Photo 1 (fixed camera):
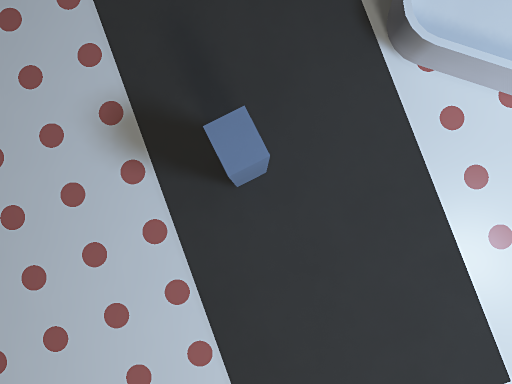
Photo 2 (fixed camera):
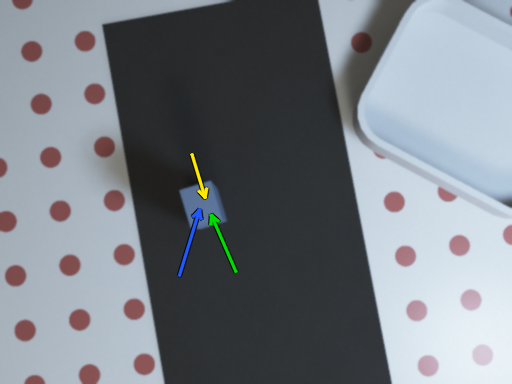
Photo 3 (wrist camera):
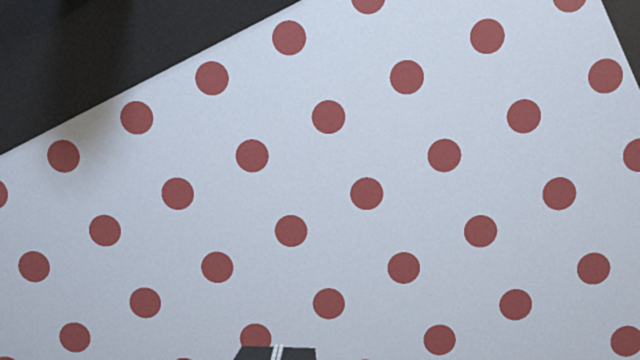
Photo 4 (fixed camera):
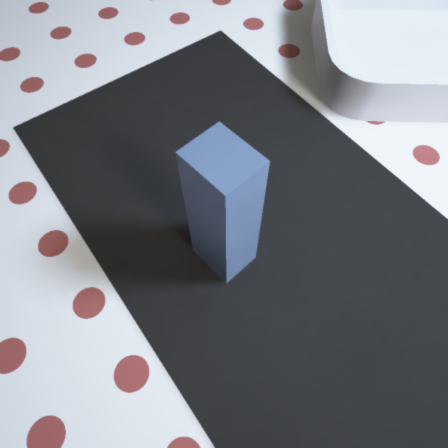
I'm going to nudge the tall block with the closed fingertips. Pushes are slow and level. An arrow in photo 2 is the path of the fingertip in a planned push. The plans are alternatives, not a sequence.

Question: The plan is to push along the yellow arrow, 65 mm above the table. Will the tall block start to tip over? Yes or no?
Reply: Yes

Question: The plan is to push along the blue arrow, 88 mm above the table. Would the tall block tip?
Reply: Yes.
